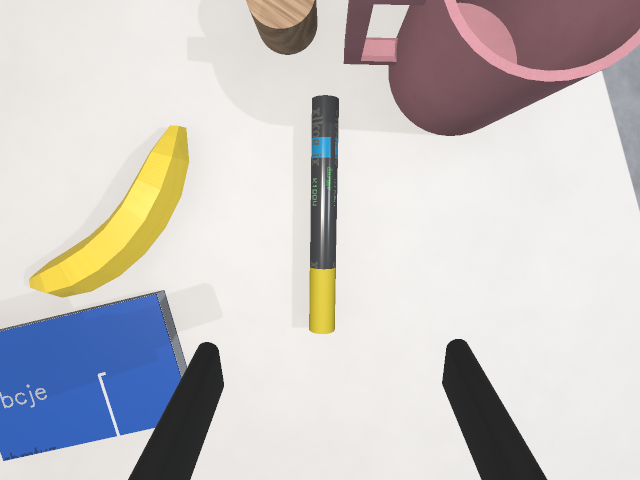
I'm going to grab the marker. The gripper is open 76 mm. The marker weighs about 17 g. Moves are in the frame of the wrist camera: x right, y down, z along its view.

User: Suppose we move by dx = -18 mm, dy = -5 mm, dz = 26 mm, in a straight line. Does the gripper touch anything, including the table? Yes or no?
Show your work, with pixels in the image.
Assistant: Path of the gripper's tip: (331, 363) to (286, 328)
Height above the table: 107 mm to 81 mm
Nothing is in the way.
Answer: No

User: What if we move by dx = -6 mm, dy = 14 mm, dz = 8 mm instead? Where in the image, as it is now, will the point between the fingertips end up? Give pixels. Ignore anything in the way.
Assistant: (314, 392)

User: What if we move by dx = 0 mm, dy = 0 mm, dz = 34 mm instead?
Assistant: (329, 336)

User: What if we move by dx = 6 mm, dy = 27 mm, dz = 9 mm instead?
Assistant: (348, 428)

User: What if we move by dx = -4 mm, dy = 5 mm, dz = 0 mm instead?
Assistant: (319, 377)

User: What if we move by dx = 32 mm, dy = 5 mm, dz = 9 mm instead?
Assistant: (417, 369)

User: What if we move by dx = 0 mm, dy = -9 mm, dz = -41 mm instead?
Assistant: (337, 389)

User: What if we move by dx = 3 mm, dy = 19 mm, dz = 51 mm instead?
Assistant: (334, 366)
